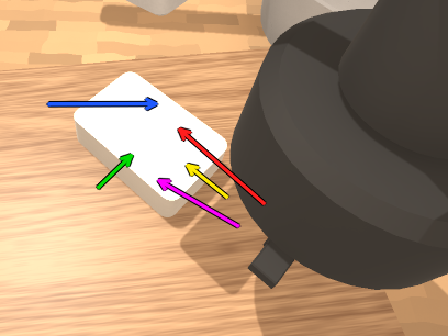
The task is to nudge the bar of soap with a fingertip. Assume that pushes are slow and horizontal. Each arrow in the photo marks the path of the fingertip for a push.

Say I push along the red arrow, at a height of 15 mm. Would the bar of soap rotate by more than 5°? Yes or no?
Yes
